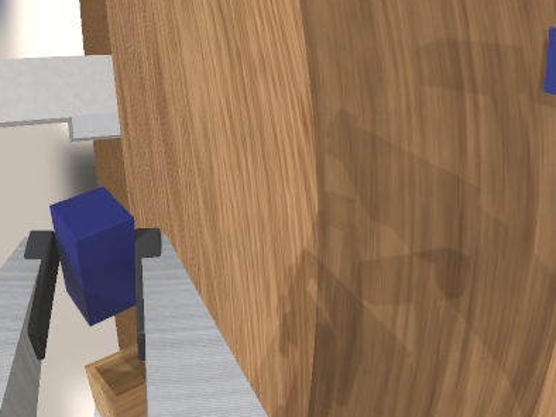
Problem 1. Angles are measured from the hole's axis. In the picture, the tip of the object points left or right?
left

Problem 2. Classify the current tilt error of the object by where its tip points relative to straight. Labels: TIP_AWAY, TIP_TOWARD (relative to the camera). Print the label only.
TIP_AWAY

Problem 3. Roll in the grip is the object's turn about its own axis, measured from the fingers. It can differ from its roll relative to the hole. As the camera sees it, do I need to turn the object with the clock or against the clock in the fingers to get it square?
with

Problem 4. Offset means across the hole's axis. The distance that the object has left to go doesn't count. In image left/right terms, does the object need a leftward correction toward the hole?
No

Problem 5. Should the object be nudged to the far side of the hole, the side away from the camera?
No

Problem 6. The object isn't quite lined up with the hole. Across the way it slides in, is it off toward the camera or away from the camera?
away

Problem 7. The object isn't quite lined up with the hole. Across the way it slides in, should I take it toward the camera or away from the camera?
toward
